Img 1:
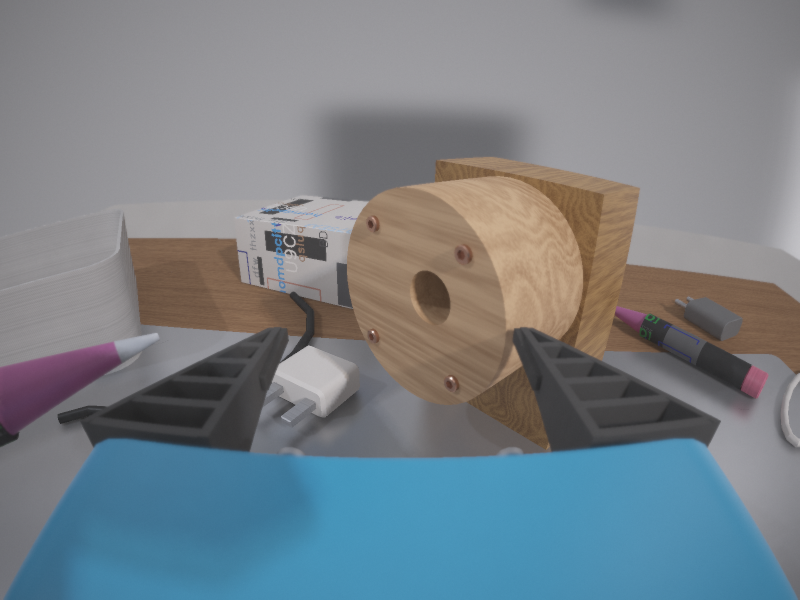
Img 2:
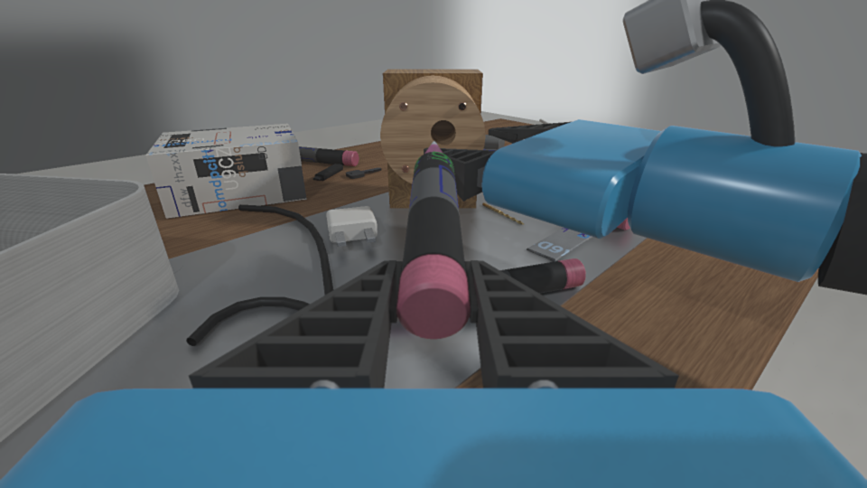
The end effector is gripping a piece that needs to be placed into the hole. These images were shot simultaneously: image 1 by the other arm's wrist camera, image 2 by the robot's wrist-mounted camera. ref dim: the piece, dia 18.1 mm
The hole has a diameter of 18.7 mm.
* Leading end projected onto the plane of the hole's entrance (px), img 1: (416, 256)
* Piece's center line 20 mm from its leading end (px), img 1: (83, 366)
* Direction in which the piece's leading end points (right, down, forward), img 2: [0.00, -0.51, 0.86]
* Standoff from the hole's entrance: 83.3 mm

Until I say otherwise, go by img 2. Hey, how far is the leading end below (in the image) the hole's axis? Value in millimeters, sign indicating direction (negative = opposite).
-12.5
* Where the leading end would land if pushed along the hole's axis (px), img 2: (433, 115)

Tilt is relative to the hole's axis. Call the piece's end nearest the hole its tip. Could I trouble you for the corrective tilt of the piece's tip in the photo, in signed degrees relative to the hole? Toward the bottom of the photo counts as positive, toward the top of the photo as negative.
+3°

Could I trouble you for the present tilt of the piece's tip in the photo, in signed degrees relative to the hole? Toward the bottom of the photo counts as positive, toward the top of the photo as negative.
-3°
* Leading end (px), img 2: (434, 143)
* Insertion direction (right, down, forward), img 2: [0.00, -0.46, 0.89]
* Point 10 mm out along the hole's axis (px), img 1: (407, 306)
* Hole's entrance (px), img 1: (429, 298)
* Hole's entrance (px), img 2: (443, 133)

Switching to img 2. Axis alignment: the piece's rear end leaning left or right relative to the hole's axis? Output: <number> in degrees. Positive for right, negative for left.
0

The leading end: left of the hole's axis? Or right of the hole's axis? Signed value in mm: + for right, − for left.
-6.9
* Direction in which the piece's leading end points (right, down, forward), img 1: [0.75, -0.33, 0.58]
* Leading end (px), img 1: (158, 336)
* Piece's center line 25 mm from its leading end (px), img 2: (434, 158)

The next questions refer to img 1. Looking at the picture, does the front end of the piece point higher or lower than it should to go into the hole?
higher

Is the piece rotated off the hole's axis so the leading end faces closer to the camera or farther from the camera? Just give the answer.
Closer

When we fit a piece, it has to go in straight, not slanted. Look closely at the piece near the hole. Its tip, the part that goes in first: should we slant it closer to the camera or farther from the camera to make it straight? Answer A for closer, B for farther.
B

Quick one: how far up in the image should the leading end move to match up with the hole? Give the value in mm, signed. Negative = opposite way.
-14.3
